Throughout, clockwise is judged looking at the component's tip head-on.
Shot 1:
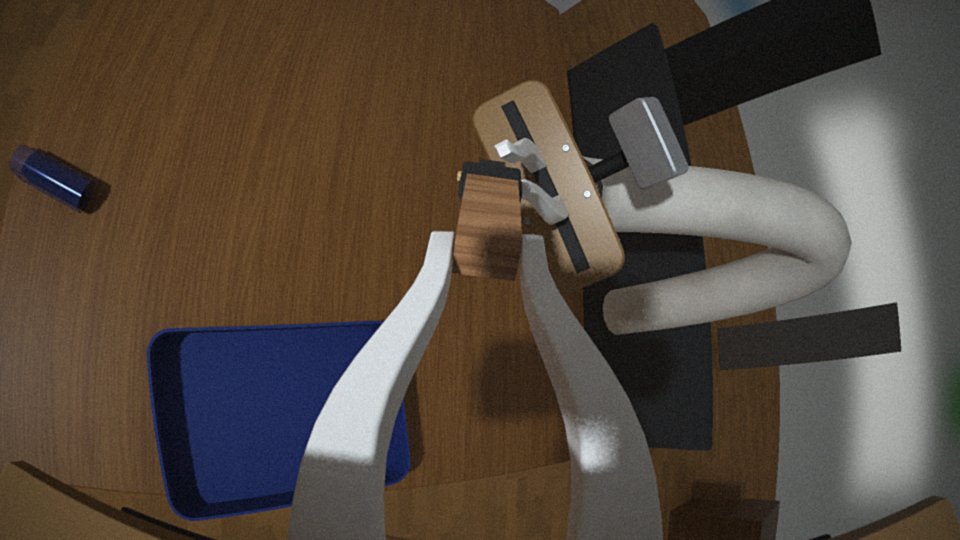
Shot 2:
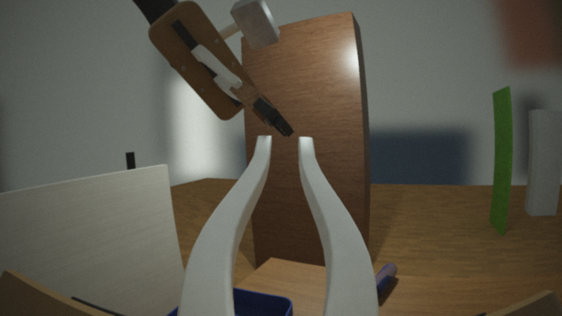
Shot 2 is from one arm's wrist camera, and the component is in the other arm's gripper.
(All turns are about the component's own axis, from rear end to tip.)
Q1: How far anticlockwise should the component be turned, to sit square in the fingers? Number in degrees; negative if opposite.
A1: -6
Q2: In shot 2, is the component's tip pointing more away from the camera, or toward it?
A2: Toward
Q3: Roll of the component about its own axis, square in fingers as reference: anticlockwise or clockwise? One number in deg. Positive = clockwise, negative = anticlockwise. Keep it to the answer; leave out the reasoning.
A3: -6
